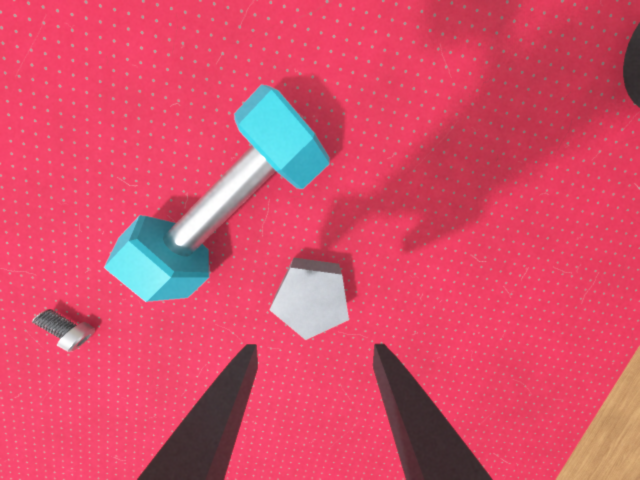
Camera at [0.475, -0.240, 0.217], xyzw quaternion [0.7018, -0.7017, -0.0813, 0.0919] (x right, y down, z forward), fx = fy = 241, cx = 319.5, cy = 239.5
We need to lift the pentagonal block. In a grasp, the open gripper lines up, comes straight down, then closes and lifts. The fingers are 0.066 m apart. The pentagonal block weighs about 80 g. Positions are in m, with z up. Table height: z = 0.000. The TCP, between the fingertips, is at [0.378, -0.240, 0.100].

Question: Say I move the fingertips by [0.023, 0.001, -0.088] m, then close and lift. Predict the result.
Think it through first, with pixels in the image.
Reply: Open fingertips: [277, 264] and [351, 264]
Their height above the table: 0.012 m
Way in: clear.
The fingers overlap it by 0.015 m from their tips.
Width at the pads: 0.048 m
Once gripped, the pads press on it about 20° from head-on.
Weight: about 80 g
Center of mass: [311, 295], 0.028 m horizontally from the middle of where it's gripped
The pads can hold that.
Answer: It's held firmly, and lifts cleanly.

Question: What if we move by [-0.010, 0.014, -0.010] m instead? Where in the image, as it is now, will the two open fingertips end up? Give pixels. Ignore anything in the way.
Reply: [238, 357] and [345, 357]

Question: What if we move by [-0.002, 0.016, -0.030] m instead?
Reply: [245, 327] and [340, 327]

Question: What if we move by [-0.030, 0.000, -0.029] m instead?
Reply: [269, 362] and [361, 361]

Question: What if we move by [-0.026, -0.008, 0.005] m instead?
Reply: [272, 401] and [386, 400]

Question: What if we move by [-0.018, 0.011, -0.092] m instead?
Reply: [269, 302] and [338, 302]

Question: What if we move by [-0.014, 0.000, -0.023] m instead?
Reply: [266, 349] and [364, 348]

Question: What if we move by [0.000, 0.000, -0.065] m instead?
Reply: [276, 300] and [355, 299]
